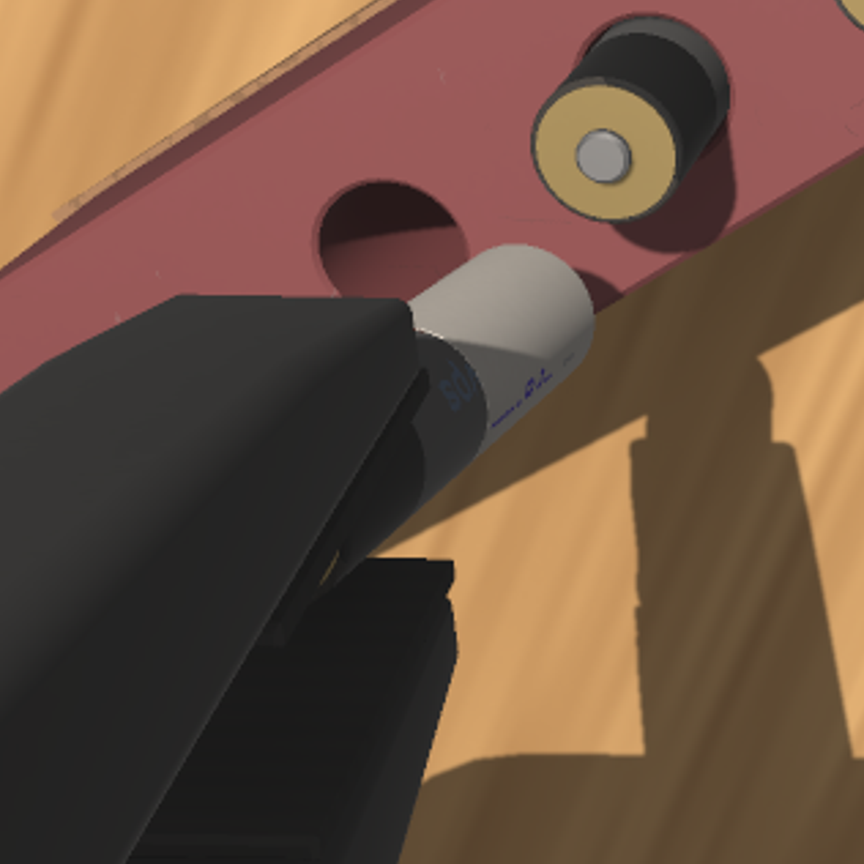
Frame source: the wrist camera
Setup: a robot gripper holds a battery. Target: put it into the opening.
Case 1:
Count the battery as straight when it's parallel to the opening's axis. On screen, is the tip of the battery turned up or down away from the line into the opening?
down
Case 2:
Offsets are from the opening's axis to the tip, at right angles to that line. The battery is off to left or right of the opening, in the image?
Right
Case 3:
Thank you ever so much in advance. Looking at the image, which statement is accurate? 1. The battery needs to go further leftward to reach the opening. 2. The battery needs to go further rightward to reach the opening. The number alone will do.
1
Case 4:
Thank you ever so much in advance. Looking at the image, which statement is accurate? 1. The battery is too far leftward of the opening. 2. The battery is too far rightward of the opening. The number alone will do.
2
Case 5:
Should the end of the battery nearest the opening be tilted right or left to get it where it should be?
left
